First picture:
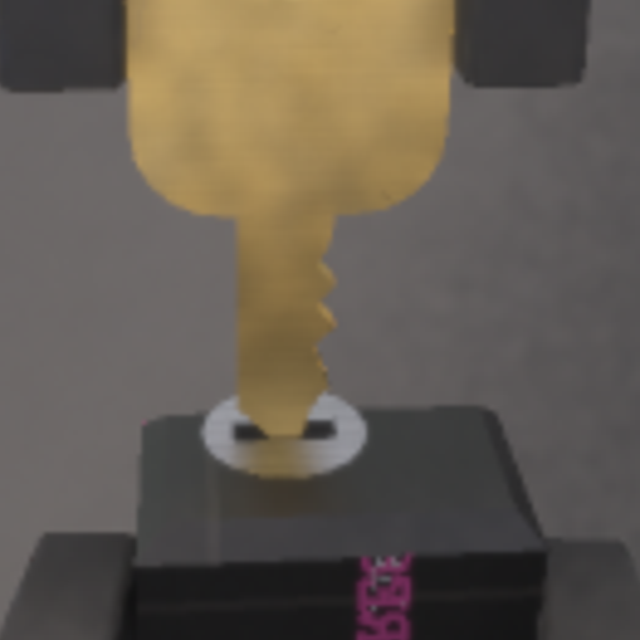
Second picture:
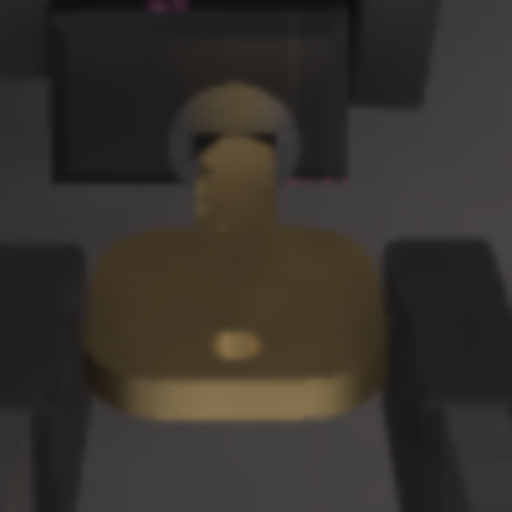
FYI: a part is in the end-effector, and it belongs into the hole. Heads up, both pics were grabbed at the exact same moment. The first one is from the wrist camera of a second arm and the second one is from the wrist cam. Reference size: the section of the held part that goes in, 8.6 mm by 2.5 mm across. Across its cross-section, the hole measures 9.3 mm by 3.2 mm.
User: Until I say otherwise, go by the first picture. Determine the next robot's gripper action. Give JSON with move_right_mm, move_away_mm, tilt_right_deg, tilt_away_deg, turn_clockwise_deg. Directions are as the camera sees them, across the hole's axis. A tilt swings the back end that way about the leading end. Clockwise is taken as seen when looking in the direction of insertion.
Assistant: {"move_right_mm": 0.0, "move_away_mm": 0.0, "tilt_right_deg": 0, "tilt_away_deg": 0, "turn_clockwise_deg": 0}
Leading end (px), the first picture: [284, 429]
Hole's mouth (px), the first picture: [284, 430]
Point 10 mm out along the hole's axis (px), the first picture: [286, 332]
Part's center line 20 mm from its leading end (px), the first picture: [287, 227]
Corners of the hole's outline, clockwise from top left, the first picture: [232, 422], [334, 419], [337, 438], [233, 442]
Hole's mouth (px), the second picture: [233, 146]
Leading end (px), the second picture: [233, 146]
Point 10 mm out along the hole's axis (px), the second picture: [234, 186]
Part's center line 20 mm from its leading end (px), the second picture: [234, 233]
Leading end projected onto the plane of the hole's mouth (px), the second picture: [233, 146]
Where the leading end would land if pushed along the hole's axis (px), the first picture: [284, 430]
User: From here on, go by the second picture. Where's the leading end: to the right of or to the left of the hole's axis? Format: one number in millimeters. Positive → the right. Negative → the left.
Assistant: 0
